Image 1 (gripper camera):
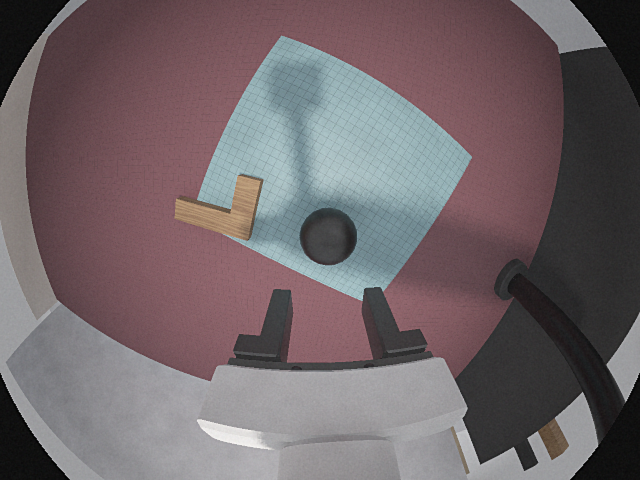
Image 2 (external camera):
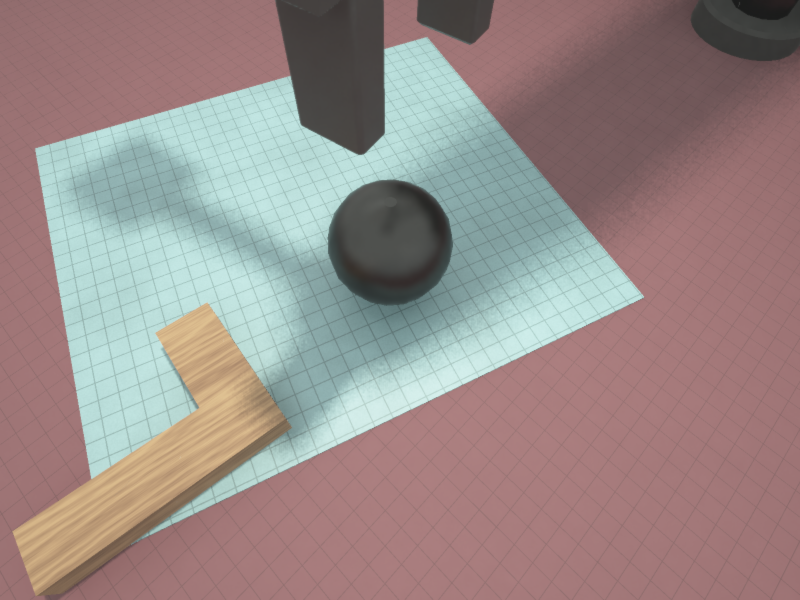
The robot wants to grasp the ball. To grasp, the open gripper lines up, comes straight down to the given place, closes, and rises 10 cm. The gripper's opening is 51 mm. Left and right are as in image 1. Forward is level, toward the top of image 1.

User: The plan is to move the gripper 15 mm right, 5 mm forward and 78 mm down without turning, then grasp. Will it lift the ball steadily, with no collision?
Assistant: No

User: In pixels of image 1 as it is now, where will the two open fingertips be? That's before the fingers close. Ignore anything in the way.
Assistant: (314, 250) and (362, 249)

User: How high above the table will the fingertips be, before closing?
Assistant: 62 mm
